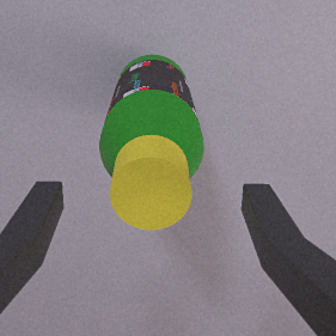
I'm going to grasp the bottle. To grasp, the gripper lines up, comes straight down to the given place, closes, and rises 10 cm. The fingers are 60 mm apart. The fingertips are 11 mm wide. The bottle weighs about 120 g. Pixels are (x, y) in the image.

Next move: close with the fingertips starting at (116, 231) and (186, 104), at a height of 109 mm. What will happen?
It's held firmly, and lifts cleanly.
